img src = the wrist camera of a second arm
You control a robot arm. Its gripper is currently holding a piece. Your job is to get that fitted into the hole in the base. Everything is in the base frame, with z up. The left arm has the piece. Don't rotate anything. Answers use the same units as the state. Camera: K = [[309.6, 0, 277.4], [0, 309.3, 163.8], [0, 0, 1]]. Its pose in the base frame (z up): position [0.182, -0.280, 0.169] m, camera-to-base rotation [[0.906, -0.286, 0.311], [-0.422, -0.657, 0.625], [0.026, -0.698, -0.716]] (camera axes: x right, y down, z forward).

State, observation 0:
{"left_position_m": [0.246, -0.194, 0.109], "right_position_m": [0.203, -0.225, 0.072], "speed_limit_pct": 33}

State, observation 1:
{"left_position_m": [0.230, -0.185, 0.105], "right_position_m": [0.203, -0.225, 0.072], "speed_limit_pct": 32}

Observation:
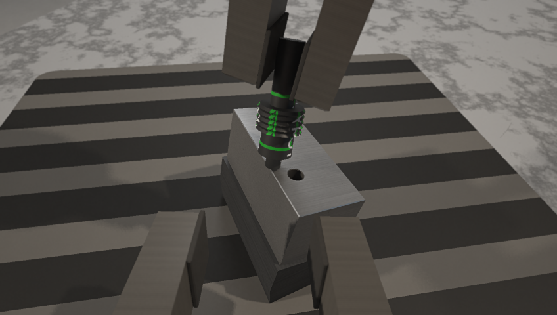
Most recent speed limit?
32%
